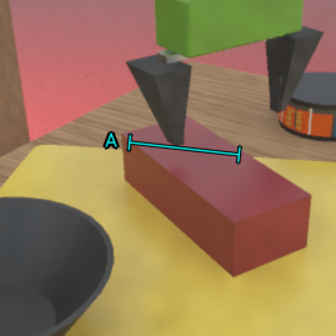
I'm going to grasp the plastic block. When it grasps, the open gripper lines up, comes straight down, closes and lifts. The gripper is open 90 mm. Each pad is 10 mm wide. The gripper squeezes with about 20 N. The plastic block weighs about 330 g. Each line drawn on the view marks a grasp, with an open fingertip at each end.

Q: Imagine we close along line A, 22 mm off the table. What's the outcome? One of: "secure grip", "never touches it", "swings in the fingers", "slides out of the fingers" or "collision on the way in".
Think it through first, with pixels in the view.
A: Open fingertips: (129, 142) and (239, 154)
Way in: clear.
The fingers overlap it by 19 mm from their tips.
They meet a corner or a slope.
That's too steep for friction to hold.
Answer: slides out of the fingers
